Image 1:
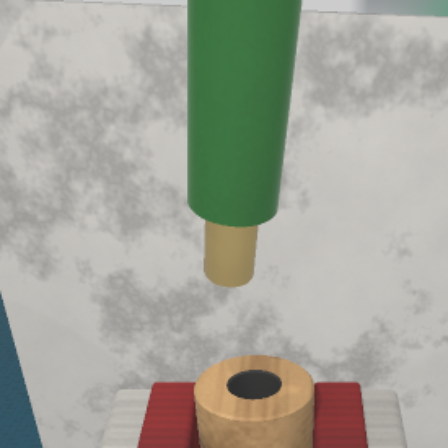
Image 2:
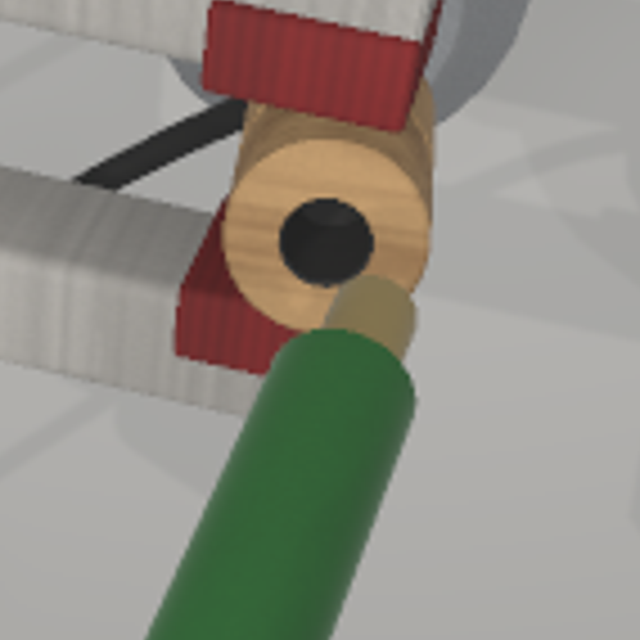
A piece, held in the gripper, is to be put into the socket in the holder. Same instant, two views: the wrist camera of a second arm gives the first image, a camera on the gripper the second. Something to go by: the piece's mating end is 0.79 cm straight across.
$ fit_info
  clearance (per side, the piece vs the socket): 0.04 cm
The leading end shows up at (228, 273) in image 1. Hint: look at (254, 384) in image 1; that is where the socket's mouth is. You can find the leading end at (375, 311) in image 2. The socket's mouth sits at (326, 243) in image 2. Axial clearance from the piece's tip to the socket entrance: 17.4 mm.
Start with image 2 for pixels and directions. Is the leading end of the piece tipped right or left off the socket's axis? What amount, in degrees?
Right, 11 deg

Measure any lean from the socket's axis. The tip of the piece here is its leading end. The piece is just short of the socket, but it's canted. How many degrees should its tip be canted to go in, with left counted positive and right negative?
+11°

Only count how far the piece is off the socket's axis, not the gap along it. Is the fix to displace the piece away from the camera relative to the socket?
Yes

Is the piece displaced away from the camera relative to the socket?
No

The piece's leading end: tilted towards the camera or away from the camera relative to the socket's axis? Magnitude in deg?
Towards, 6 deg

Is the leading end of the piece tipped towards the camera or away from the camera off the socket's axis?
Towards
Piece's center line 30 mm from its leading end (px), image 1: (241, 61)
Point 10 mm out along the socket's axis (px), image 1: (252, 330)
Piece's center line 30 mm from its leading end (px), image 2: (282, 535)
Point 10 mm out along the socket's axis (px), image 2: (319, 296)
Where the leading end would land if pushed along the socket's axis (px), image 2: (383, 216)
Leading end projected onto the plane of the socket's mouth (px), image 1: (234, 368)

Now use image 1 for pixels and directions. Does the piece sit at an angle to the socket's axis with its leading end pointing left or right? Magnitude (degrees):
Left, 6 deg

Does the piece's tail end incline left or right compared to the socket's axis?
Right
